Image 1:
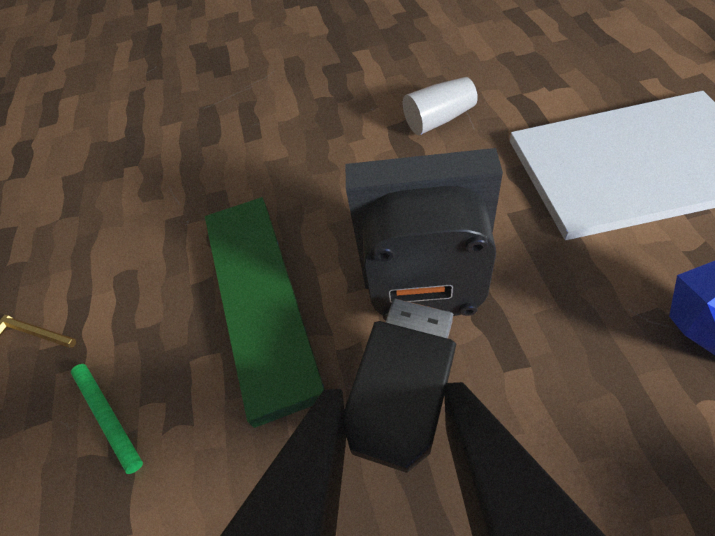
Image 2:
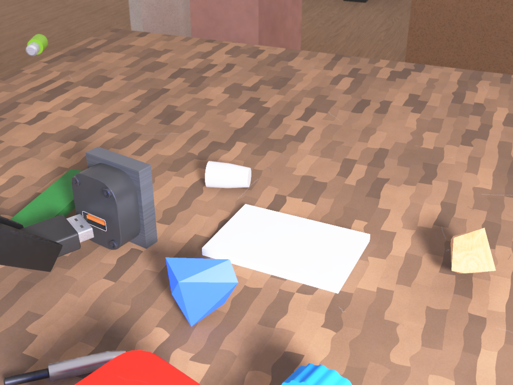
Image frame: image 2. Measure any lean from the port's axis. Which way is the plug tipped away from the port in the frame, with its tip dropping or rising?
dropping

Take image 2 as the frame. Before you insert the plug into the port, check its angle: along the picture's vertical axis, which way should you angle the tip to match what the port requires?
Up

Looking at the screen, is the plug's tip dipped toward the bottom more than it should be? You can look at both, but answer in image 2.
Yes

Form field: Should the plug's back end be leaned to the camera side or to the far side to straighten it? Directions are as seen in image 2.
The back end should be leaned 17.8° to the camera side.

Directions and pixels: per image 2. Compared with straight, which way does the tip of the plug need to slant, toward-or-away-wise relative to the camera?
Away from the camera
